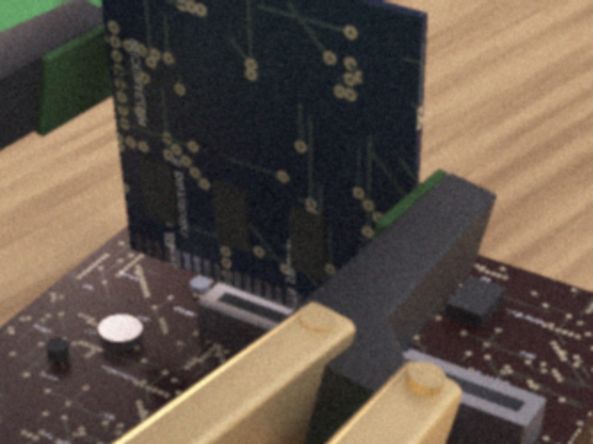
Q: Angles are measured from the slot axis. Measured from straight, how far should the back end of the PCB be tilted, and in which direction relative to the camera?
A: 5.0°, away from the camera
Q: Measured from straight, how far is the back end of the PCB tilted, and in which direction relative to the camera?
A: 5.0°, toward the camera
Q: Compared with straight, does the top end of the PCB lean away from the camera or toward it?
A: toward
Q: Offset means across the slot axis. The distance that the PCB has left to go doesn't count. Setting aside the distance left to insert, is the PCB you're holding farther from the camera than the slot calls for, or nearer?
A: Farther
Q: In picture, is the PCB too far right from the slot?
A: No
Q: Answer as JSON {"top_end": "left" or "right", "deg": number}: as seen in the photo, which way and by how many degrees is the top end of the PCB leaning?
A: {"top_end": "left", "deg": 2.4}
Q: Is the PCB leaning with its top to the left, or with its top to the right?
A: Top to the left
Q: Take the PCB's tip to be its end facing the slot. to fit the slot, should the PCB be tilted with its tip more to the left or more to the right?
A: left
